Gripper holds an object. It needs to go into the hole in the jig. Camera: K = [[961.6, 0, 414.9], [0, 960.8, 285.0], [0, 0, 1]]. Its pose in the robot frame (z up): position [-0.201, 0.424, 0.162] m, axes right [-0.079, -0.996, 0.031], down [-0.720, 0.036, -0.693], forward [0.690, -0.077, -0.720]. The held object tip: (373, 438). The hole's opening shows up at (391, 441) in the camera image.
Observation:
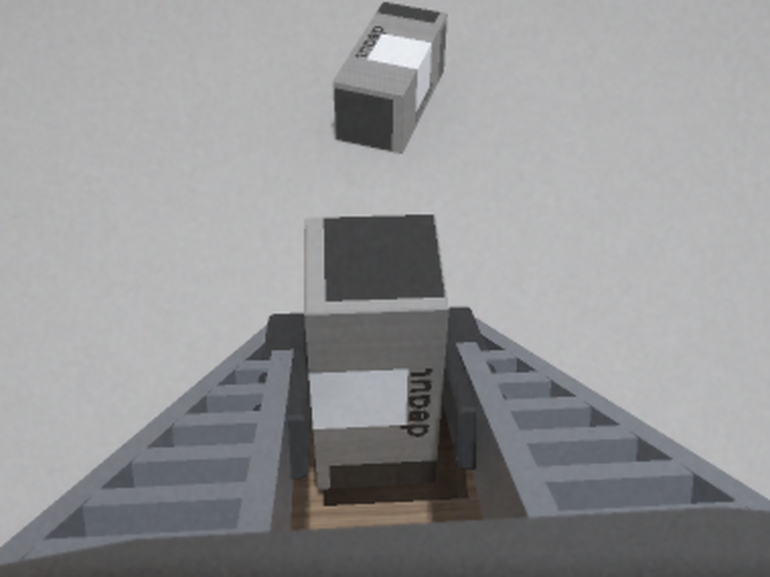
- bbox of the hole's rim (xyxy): [321, 383, 468, 506]
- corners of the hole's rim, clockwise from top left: (321, 389), (453, 383), (468, 498), (323, 506)
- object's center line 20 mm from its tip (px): (373, 363)
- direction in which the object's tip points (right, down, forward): [-0.03, 0.70, 0.72]
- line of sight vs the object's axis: 35°

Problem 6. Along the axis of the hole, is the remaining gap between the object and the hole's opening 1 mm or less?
no
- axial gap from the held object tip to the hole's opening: 3 mm
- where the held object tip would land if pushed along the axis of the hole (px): (373, 448)

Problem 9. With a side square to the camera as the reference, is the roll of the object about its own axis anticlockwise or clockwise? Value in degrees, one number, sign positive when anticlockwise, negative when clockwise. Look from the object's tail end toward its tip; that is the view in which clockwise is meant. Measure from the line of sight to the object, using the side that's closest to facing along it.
3

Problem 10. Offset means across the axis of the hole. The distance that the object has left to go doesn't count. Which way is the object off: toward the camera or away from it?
Toward the camera, 1 mm.

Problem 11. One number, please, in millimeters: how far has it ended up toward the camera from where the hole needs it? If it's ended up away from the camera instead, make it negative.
+1 mm

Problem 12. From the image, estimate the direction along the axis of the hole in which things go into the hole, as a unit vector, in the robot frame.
[0.00, 0.00, -1.00]

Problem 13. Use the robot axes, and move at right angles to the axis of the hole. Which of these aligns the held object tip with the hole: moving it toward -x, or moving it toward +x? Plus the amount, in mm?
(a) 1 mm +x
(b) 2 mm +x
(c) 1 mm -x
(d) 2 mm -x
a

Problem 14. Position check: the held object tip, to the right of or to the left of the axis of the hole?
left

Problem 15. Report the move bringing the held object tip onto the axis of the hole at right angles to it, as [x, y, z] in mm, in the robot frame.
[1.1, -3.2, 0.0]

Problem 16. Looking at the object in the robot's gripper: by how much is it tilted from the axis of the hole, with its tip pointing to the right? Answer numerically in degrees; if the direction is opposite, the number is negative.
0

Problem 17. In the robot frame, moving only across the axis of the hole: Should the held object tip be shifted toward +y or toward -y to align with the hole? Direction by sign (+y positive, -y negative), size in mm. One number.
-3
